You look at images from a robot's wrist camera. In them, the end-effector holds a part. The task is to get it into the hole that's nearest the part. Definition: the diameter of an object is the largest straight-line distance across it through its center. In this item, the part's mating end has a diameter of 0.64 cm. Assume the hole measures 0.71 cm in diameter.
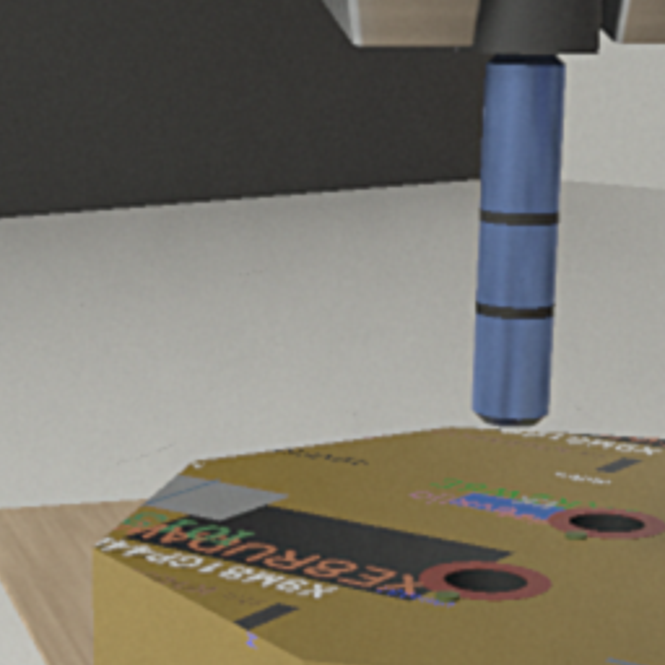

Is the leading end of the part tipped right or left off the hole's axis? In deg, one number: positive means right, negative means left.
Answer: -1
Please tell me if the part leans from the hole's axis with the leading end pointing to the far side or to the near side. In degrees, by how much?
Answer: 0°
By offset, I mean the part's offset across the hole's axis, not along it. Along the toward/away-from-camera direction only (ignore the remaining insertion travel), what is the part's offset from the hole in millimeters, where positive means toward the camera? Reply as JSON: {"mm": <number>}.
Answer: {"mm": 2}
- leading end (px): [509, 421]
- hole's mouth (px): [485, 580]
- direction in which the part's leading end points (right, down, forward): [-0.02, 0.99, 0.16]
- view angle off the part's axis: 78°
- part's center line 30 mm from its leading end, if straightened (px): [519, 52]
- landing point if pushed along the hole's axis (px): [505, 589]
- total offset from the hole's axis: 3 mm
